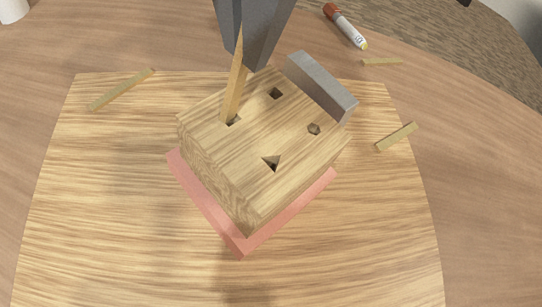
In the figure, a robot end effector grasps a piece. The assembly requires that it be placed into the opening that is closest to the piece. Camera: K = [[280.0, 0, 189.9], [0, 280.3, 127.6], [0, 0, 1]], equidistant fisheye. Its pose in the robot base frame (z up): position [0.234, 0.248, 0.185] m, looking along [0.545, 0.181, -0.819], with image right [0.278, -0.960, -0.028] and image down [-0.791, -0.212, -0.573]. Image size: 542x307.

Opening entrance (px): (232, 119)
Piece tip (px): (226, 118)
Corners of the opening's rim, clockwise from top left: (222, 120), (235, 112), (242, 118), (228, 127)
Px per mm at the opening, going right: 2.1
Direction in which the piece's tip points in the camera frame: [-0.09, 0.66, 0.75]
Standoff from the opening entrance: 1.1 mm
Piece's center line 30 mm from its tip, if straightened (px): (232, 72)
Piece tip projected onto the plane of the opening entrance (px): (226, 119)
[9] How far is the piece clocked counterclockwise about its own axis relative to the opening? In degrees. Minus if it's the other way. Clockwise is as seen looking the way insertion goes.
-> 8
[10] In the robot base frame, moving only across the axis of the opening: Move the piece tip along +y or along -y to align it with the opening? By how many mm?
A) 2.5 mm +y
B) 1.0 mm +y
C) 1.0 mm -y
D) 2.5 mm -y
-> D
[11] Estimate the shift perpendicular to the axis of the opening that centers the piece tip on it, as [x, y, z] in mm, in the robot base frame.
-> [0.7, -2.5, 0.0]
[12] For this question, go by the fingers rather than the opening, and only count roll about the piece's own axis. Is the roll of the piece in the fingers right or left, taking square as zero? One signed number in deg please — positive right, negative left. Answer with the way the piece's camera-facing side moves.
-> 9
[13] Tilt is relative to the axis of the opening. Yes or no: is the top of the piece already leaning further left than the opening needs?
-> no
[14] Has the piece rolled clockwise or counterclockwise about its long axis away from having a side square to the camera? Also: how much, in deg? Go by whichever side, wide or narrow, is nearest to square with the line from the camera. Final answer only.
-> Clockwise, 31°
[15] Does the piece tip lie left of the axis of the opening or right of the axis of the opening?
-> Left
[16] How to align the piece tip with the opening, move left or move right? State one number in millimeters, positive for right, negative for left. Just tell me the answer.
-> 2.5
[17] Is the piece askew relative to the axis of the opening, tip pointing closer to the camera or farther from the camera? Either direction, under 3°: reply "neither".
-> Closer
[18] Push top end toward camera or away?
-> toward
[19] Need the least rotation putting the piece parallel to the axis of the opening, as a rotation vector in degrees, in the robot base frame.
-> [-5, -8, 0]
